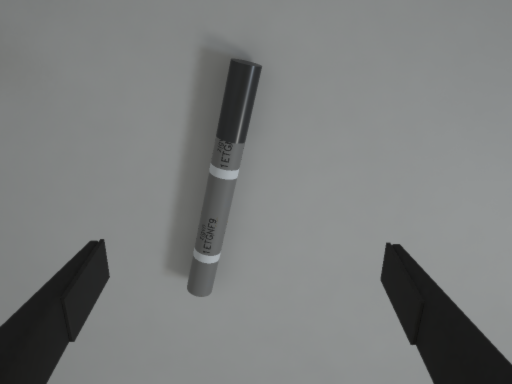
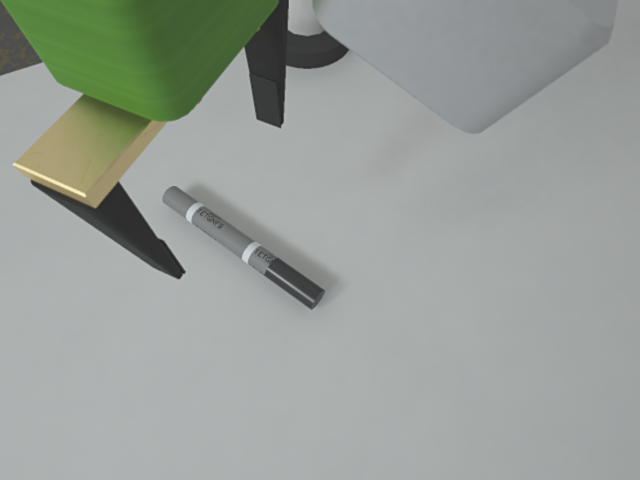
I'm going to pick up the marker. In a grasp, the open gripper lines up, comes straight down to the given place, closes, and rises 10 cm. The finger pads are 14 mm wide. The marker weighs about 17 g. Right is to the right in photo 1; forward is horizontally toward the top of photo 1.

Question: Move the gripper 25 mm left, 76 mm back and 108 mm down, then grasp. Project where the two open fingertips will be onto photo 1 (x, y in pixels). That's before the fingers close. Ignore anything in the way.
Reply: (141, 269) and (280, 270)

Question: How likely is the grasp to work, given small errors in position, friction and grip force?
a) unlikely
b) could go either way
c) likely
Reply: c

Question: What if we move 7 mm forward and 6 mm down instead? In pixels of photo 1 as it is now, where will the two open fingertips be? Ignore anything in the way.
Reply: (110, 227) and (379, 230)

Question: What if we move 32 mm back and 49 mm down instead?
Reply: (152, 260) and (344, 262)
